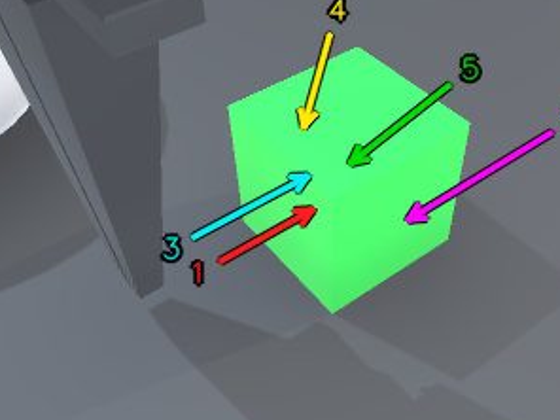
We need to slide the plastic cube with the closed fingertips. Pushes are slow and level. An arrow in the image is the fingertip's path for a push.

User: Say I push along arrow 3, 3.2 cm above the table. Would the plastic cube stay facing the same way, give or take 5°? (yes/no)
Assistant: yes
